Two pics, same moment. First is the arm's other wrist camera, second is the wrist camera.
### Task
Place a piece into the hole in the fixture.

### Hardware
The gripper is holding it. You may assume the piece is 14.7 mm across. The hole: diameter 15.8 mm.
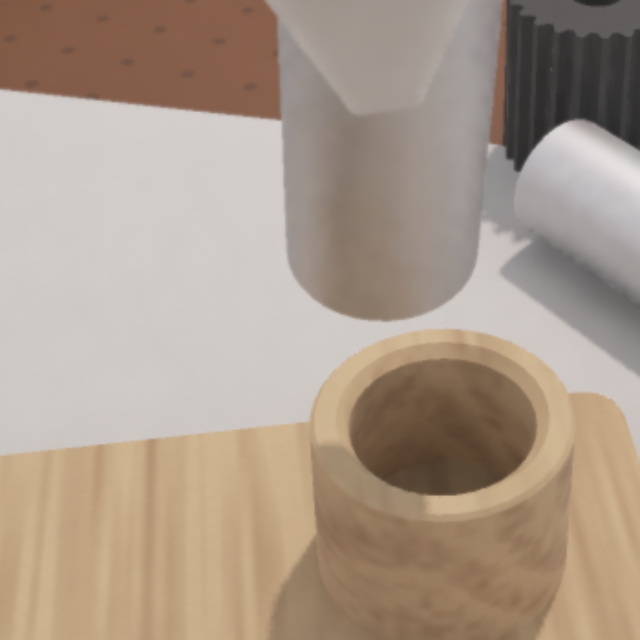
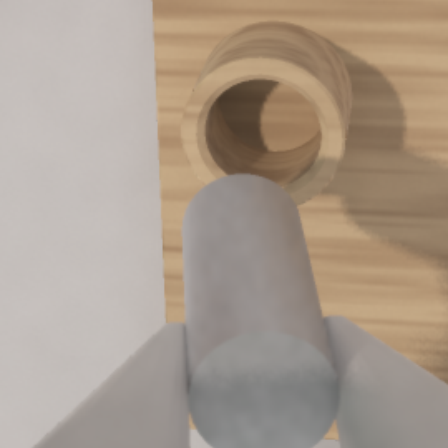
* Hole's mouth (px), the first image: (443, 415)
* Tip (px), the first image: (382, 245)
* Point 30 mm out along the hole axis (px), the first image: (443, 117)
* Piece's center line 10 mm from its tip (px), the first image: (385, 154)
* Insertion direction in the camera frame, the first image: [-0.03, 0.84, 0.55]
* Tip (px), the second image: (241, 229)
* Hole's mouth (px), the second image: (262, 137)
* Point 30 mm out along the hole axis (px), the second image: (230, 238)
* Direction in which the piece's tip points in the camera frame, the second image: [-0.01, -0.32, 0.95]
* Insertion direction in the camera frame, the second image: [0.17, -0.34, 0.92]
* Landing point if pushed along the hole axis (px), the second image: (259, 168)
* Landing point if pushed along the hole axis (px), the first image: (387, 417)

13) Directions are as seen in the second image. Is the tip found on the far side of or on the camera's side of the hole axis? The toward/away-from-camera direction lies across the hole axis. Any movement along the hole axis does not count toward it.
Far side

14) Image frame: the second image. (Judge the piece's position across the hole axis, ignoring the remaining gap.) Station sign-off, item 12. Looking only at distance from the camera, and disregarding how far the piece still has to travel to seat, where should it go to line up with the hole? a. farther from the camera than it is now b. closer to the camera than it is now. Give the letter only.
b

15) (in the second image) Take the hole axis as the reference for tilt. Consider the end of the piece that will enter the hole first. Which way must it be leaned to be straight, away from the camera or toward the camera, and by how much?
Toward the camera, 4°

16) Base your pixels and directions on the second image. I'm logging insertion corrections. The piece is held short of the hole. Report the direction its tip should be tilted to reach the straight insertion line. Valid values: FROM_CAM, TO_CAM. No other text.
TO_CAM

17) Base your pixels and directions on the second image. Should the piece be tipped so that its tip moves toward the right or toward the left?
Its tip should move toward the right.

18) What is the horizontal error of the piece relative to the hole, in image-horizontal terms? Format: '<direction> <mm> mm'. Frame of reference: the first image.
left 4.6 mm

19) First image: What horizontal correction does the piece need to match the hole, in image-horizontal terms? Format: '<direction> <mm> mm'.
right 4.6 mm
